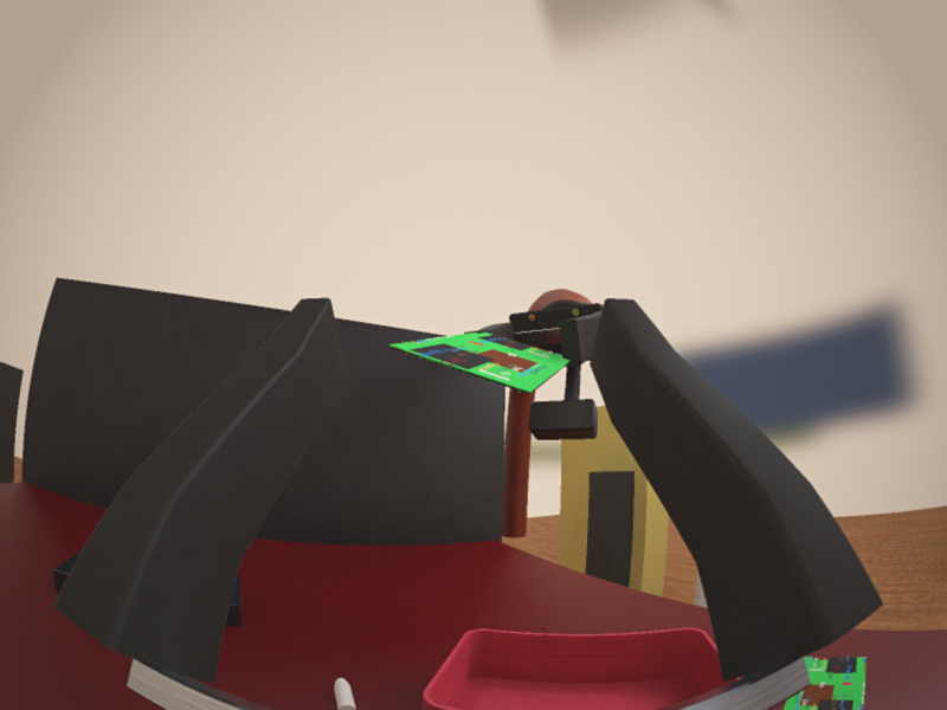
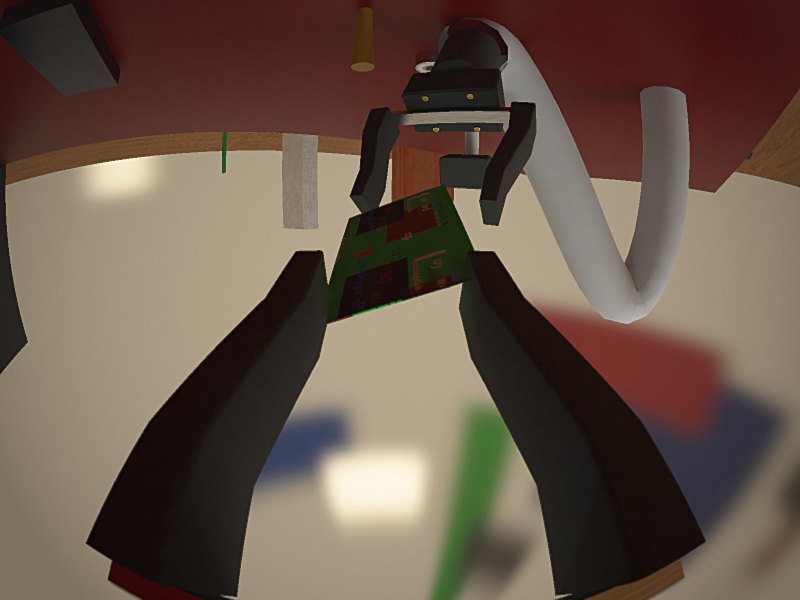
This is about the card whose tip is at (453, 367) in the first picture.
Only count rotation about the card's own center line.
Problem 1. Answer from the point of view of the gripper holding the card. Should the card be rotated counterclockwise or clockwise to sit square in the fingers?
Clockwise

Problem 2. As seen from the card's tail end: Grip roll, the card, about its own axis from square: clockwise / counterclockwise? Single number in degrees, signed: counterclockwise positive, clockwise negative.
21

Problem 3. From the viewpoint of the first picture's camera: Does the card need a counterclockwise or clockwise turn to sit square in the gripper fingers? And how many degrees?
21° counterclockwise

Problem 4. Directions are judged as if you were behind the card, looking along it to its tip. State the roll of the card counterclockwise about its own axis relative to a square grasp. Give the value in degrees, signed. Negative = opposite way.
21
